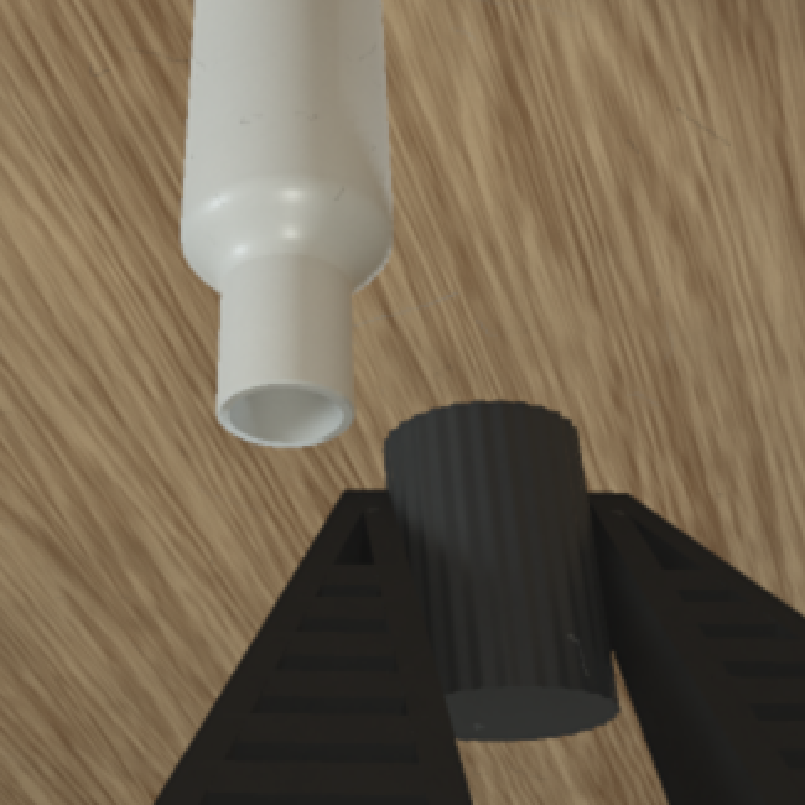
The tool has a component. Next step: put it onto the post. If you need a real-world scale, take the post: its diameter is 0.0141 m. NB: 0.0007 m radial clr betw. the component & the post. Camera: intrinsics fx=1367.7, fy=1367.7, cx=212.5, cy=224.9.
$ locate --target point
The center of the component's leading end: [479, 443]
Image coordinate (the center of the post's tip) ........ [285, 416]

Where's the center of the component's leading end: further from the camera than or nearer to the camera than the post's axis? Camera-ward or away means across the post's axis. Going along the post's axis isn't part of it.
further

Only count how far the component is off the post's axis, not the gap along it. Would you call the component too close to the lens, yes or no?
No

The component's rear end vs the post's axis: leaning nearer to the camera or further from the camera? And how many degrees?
further, 2 deg

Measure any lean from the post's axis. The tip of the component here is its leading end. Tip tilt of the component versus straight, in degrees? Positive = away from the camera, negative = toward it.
-2°

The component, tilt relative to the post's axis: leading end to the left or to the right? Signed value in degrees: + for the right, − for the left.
-1

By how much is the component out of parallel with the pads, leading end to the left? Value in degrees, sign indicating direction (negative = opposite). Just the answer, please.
0
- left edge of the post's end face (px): [217, 418]
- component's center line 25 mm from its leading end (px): [506, 695]
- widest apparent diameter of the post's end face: 139 px
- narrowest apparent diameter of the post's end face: 66 px
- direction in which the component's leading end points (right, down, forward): [0.01, -0.83, 0.56]
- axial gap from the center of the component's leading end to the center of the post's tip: 1.7 mm
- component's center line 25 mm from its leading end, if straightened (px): [501, 692]
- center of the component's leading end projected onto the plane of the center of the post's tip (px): [478, 428]
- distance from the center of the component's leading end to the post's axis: 19.7 mm
